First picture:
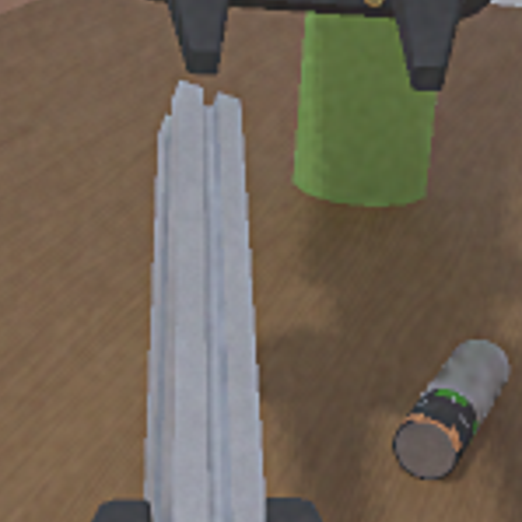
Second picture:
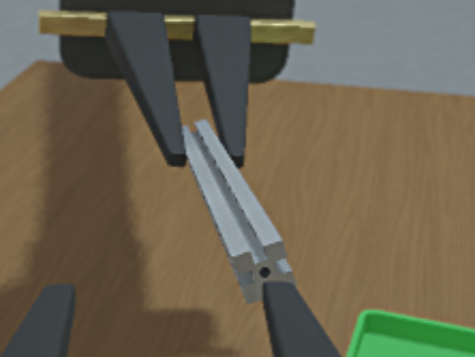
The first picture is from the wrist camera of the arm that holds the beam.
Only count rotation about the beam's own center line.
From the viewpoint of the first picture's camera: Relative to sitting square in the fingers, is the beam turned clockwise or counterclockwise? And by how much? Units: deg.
clockwise, 21°
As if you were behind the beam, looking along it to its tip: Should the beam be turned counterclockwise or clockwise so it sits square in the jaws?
counterclockwise
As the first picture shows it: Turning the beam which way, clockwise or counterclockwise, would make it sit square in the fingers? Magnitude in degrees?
counterclockwise, 21°
